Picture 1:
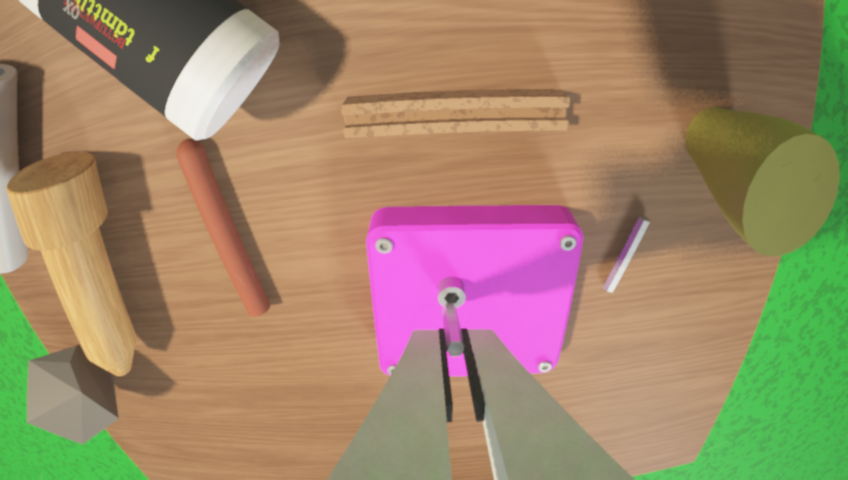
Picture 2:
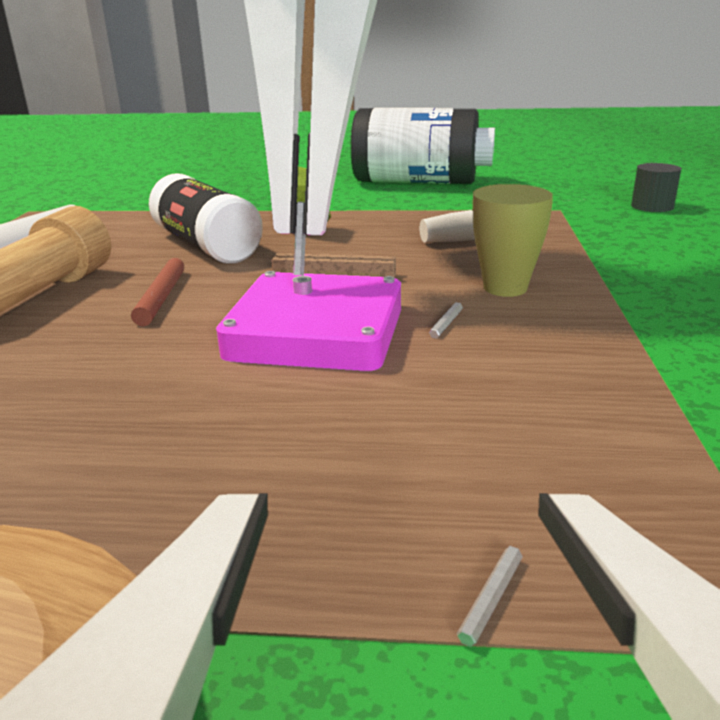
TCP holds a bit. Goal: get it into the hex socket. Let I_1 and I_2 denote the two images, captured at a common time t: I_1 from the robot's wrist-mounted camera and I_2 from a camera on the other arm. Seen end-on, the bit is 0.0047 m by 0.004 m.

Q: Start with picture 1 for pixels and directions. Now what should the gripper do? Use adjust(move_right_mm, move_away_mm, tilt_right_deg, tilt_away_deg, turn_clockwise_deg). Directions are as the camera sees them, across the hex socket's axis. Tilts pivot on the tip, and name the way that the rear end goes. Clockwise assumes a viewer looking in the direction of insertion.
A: adjust(1.0, -2.4, -2, 21, -1)

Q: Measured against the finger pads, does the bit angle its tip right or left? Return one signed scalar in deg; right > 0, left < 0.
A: 0
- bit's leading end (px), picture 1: (449,309)
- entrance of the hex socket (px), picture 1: (451,298)
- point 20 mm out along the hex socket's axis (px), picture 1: (454,343)
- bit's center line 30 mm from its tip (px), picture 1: (455,348)
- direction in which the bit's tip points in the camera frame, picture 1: [0.00, -0.17, 0.98]
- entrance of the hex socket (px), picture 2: (302,279)
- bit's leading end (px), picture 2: (298,275)
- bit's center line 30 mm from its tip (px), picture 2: (301,204)
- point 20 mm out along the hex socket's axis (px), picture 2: (299,234)
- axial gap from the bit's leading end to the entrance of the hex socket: 2.6 mm
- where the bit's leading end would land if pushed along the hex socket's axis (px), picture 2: (298,281)
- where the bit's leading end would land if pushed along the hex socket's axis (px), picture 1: (449,304)

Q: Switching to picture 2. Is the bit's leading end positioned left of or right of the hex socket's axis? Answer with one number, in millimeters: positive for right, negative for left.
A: -1.5

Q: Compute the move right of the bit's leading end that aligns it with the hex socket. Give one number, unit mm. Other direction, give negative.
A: 1.5
